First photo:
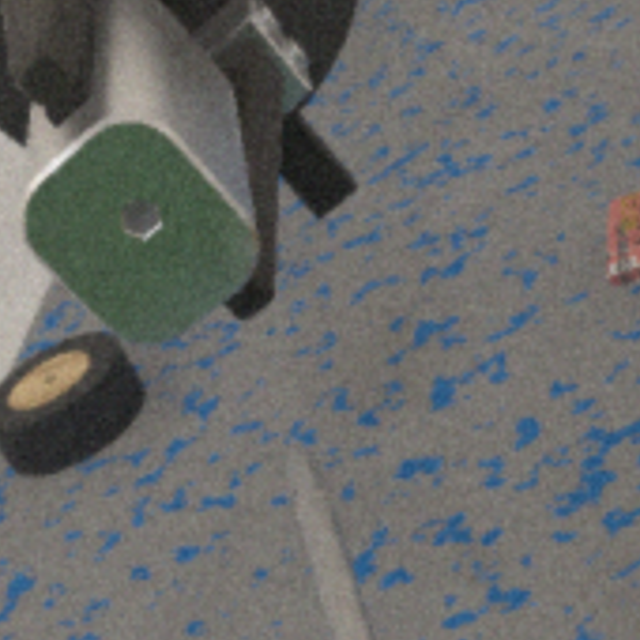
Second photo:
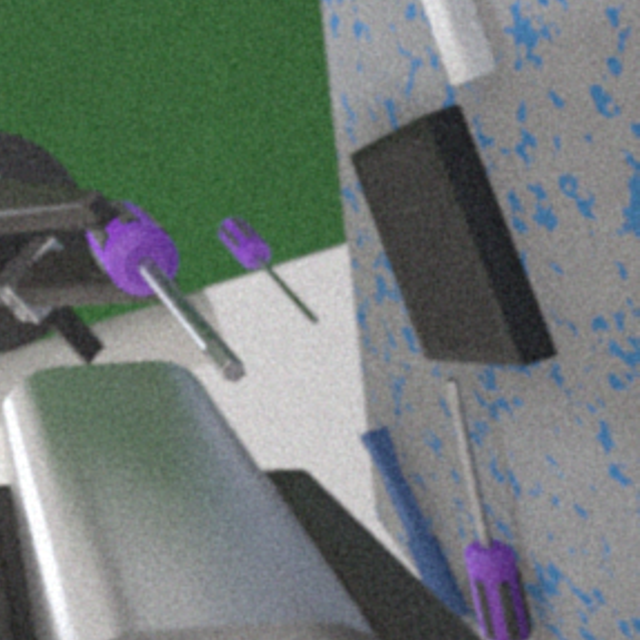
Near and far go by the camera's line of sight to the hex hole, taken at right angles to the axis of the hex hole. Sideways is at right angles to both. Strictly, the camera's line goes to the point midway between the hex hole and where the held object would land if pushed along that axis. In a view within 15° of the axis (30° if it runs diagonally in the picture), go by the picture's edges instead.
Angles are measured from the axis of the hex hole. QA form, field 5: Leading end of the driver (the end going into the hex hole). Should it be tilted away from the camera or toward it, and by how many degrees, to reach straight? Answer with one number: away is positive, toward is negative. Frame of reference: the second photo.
4°

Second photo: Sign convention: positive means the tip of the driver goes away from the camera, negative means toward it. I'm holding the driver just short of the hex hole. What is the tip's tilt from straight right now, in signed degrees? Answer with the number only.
-4

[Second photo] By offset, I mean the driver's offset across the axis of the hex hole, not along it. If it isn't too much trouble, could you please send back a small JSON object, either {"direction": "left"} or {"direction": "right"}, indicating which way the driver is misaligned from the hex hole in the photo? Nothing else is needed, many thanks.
{"direction": "right"}

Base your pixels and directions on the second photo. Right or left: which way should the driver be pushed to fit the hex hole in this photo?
It should be pushed to the left.
